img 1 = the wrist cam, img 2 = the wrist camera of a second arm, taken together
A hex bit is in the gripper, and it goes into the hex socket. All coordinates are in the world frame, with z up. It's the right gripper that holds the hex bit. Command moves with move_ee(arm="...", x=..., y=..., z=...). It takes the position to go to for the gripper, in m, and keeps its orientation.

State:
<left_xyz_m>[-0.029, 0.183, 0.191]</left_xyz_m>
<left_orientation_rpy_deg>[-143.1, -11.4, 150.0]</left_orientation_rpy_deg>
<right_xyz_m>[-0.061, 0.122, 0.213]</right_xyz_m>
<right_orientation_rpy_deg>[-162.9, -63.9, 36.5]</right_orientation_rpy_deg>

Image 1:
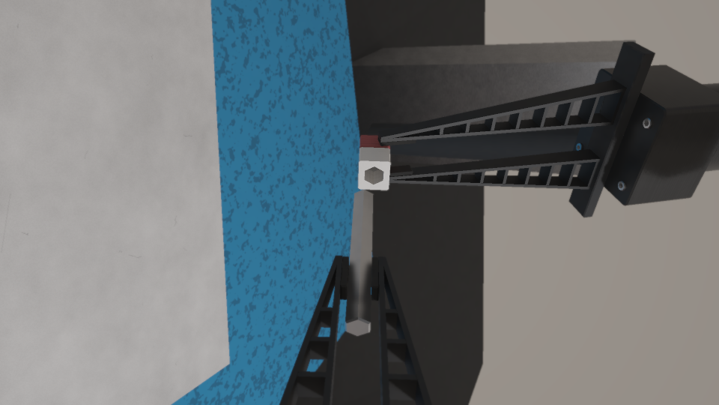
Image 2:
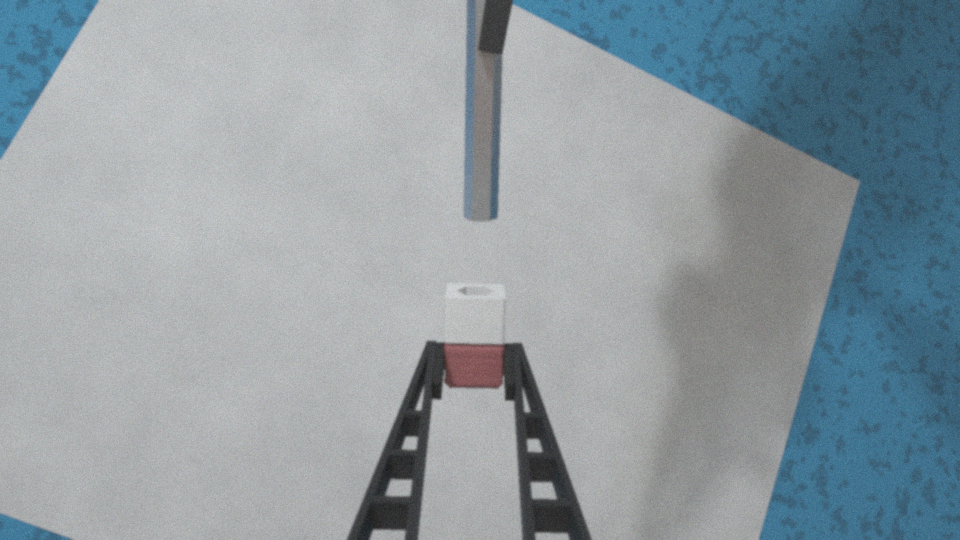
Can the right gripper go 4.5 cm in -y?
move_ee(arm="right", x=-0.061, y=0.077, z=0.213)
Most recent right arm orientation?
[-162.9, -63.9, 36.5]
